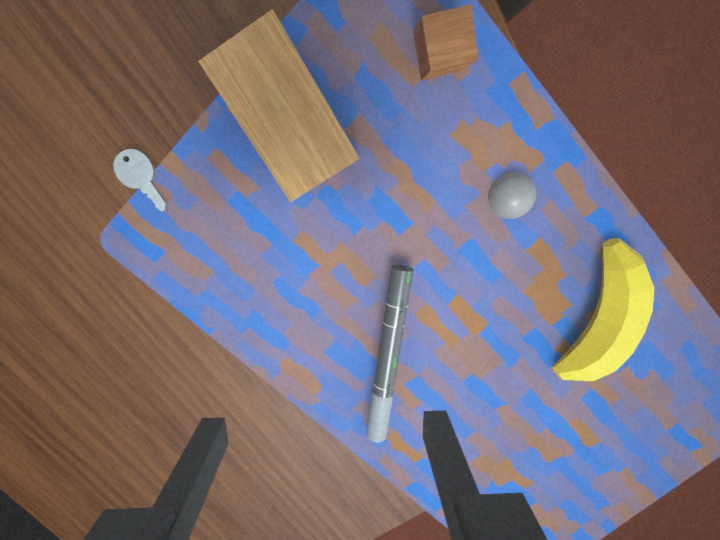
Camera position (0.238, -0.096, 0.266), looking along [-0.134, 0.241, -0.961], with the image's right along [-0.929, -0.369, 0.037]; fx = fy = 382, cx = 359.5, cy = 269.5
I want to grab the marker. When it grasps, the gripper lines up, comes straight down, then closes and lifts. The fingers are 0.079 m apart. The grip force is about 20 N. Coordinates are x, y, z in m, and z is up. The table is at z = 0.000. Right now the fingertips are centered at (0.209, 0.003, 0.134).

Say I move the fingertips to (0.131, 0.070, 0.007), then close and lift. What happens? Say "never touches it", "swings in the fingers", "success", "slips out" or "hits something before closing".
success

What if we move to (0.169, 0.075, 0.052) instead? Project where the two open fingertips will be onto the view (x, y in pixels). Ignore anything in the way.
(291, 450) and (409, 446)

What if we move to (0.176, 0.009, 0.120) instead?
(302, 438) and (475, 432)

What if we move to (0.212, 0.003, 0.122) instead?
(228, 408) and (410, 402)

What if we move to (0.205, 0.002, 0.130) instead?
(237, 424) and (428, 418)

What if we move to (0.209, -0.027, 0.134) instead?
(249, 368) and (453, 362)

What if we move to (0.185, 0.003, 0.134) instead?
(282, 446) and (473, 439)

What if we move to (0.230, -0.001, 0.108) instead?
(200, 369) and (372, 364)
